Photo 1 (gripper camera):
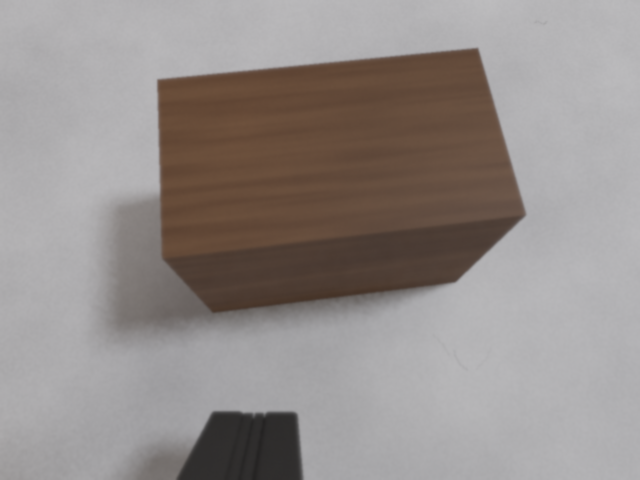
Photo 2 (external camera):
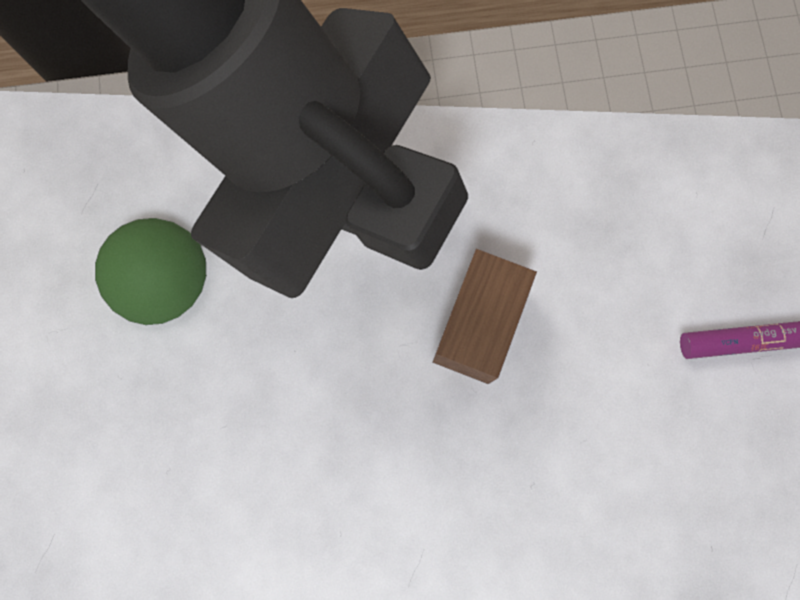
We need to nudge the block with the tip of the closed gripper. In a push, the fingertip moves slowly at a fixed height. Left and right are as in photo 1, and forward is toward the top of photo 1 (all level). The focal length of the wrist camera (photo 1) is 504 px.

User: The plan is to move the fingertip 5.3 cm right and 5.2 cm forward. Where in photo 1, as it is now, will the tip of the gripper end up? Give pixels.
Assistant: (514, 199)

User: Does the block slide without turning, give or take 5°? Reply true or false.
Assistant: false

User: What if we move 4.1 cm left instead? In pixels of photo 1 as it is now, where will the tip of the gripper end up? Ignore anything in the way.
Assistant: (23, 466)

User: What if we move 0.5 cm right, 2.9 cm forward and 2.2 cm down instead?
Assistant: (290, 326)
